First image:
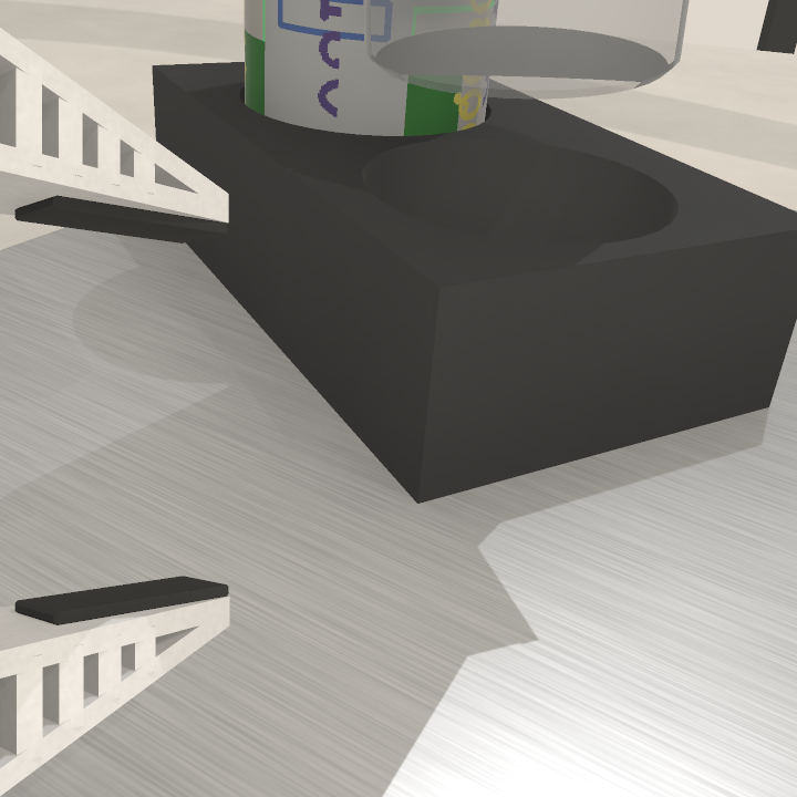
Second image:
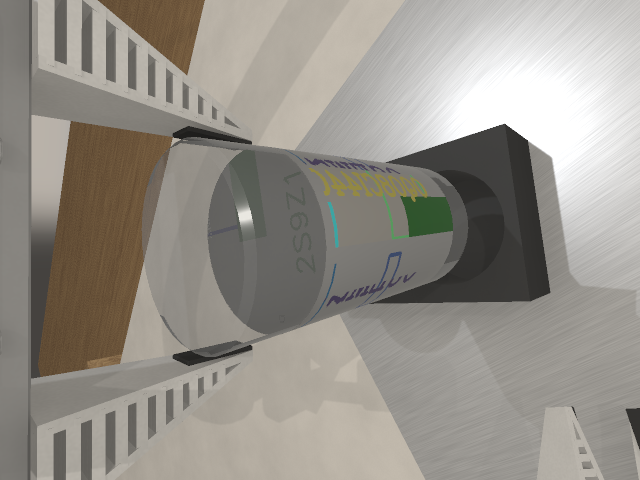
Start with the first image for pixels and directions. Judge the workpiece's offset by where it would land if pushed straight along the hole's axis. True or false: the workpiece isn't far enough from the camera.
False

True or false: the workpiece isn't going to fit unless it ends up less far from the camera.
True

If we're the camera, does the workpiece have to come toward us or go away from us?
toward us

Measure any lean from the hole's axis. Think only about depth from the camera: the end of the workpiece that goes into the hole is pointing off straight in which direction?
Away from the camera

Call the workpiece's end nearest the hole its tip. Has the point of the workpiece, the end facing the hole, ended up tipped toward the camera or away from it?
Away from it

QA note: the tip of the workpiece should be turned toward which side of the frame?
Left

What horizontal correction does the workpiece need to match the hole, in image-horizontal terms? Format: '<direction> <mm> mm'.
right 3.2 mm
